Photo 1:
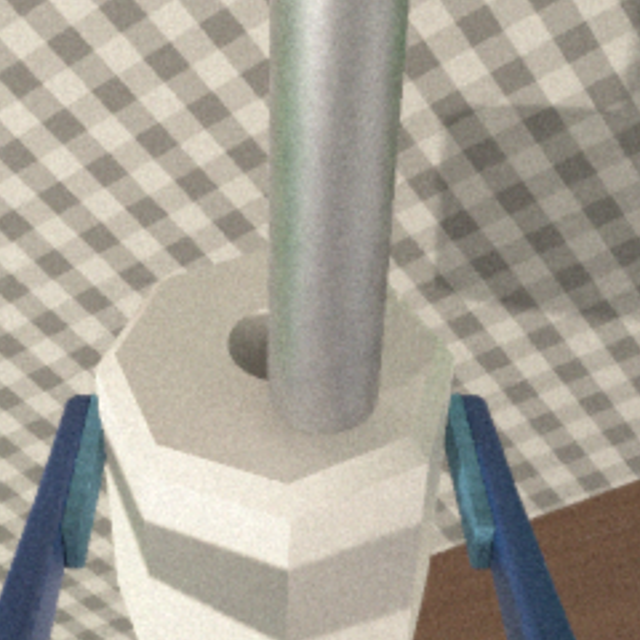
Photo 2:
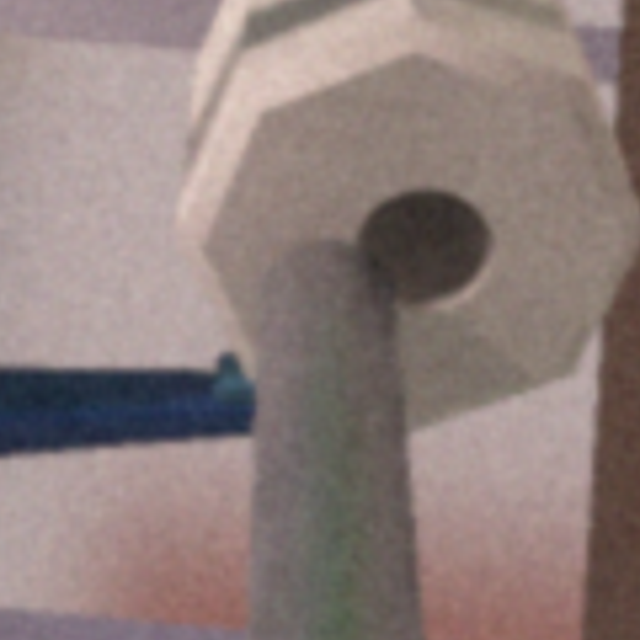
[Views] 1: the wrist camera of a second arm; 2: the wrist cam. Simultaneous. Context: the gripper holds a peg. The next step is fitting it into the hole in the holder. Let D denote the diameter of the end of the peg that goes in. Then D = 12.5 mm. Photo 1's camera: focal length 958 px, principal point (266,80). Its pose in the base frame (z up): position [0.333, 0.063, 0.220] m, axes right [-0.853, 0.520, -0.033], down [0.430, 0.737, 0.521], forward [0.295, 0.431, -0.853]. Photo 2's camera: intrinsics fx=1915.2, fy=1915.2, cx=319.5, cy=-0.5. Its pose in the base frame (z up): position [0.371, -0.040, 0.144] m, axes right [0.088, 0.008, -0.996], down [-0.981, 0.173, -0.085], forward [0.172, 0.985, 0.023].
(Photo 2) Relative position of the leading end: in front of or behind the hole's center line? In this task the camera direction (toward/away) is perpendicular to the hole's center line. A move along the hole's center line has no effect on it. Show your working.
Photo 2: leading end at (327,299), hole at (423,251)
Photo 1: leading end at (322,389), hole at (280,342)
Let g be the gap along the axis, d the offset away from photo 2's camera, and s the offset to the right in photo 2
s ≈ -9.2 mm
In photo 2 it looks 3.3 mm out along the axis: 0.49 g + 0.87 d + 0.05 s = 3.3
In photo 1 it looks -5.0 mm out along the axis: 0.73 g + 0.09 d + 0.68 s = -5.0
Solving: g = 1.3 mm, d = 3.6 mm
Answer: Behind
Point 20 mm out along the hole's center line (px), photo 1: (282,207)
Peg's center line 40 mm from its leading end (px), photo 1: (335,75)
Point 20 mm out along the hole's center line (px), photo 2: (438,370)
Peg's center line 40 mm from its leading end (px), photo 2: (334,581)
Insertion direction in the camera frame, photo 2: [-0.01, -0.37, 0.93]
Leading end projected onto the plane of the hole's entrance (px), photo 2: (326,292)
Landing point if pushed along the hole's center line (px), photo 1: (322,397)
